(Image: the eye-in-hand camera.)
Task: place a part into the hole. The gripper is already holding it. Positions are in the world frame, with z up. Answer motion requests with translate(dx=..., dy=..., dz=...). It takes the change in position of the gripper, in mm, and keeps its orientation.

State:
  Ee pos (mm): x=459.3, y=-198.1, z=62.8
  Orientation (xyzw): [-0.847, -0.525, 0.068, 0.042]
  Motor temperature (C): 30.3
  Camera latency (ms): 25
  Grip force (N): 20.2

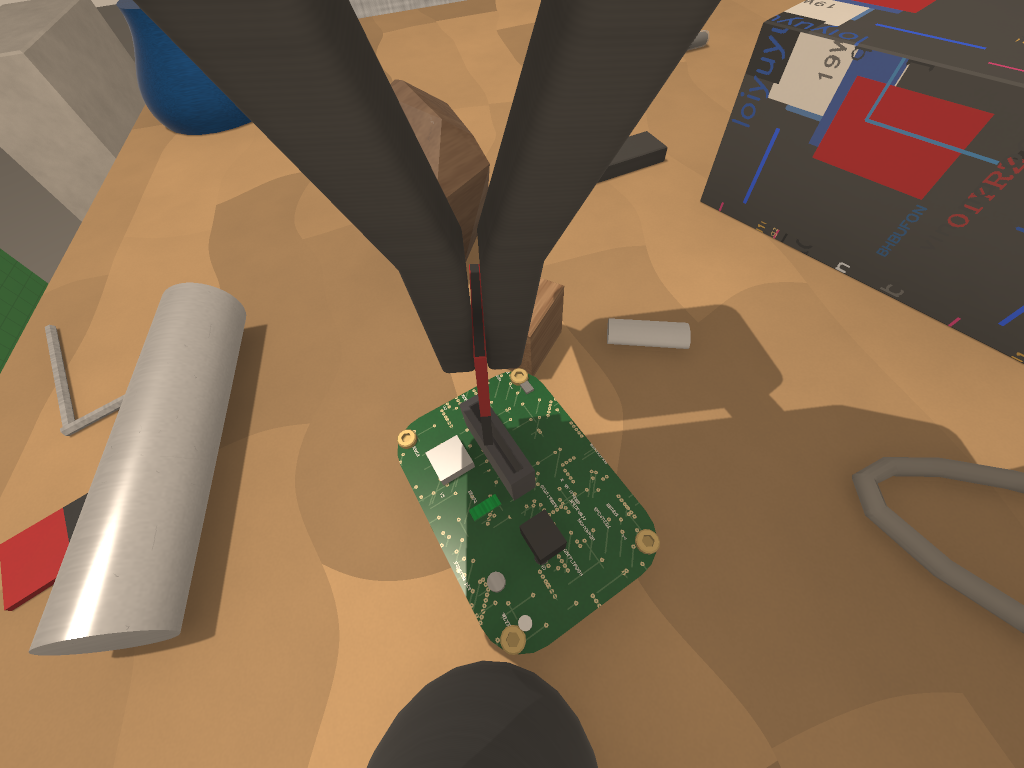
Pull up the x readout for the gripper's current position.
459.3

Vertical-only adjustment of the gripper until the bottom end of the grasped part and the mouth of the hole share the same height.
translate(dx=0.0, dy=0.0, dz=-17.6)

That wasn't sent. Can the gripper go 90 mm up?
translate(dx=0.0, dy=0.0, dz=90.0)
